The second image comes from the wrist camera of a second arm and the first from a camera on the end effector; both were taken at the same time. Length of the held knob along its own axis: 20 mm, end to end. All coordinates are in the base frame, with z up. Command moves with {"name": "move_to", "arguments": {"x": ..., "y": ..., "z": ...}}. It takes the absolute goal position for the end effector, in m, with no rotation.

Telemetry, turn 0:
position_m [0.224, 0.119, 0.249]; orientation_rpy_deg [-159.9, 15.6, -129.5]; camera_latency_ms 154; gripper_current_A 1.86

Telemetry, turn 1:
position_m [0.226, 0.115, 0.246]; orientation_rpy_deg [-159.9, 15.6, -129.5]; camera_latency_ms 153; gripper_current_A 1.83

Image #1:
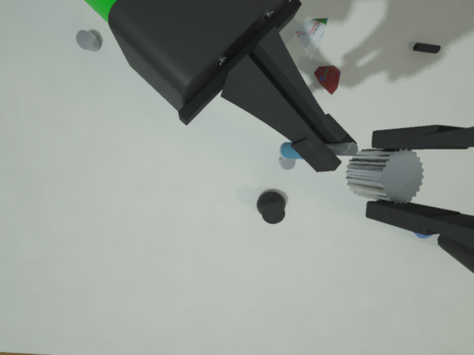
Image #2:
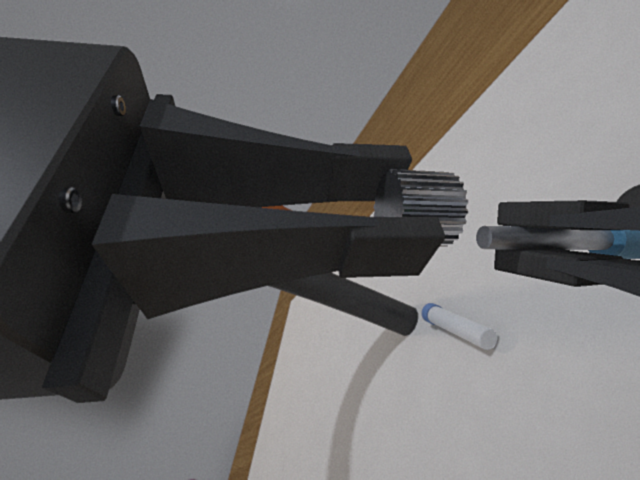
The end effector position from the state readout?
[0.226, 0.115, 0.246]
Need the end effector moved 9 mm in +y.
{"name": "move_to", "arguments": {"x": 0.226, "y": 0.124, "z": 0.246}}
